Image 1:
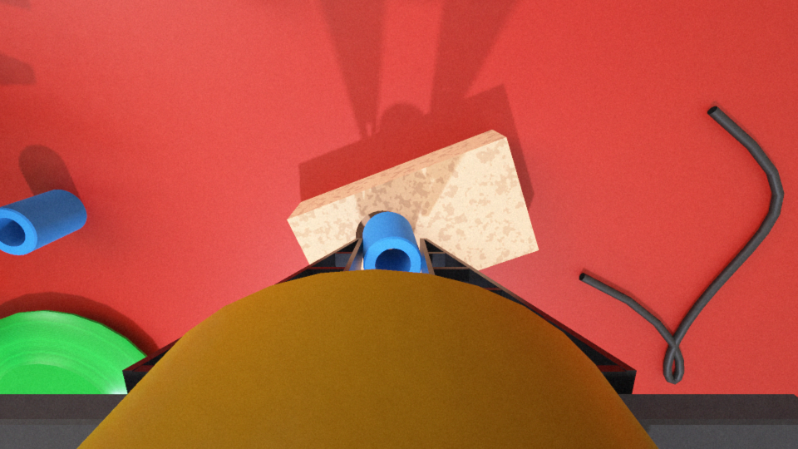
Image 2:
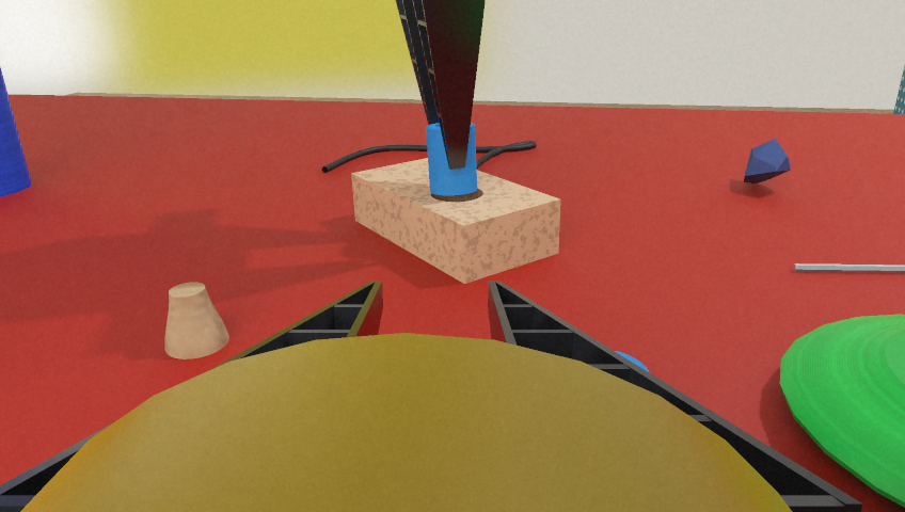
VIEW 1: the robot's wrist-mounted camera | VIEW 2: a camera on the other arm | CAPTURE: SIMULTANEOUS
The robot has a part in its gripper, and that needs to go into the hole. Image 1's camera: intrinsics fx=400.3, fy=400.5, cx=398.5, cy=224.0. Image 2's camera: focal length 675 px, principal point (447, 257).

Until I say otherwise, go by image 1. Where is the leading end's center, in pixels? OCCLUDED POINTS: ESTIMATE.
(387, 235)

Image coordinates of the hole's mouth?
(383, 236)

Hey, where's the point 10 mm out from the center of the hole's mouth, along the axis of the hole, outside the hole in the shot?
(382, 245)

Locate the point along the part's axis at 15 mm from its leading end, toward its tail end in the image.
(390, 249)

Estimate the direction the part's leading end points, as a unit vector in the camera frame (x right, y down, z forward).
[-0.09, -0.33, 0.94]

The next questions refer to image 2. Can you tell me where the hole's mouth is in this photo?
(456, 193)

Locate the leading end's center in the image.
(453, 190)

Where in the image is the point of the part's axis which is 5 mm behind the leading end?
(453, 179)

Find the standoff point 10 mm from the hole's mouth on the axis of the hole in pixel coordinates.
(456, 172)

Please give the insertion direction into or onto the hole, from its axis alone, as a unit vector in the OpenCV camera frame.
[0.03, 0.92, 0.39]

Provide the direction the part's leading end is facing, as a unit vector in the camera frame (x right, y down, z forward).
[0.06, 0.95, 0.31]

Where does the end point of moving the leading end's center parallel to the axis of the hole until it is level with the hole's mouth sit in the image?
(453, 192)

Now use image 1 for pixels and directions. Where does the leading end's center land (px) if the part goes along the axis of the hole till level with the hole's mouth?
(388, 234)

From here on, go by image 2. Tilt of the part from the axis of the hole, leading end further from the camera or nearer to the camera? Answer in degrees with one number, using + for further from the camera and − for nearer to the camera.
-5

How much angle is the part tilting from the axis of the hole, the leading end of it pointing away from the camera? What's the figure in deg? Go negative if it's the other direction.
-5

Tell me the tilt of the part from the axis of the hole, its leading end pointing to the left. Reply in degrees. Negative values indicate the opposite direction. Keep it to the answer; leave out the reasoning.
-2

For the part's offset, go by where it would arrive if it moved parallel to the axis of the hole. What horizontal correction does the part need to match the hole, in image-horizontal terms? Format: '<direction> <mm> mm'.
right 1.4 mm

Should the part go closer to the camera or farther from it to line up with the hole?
Closer

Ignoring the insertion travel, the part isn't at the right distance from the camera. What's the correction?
Bring it closer to the camera.
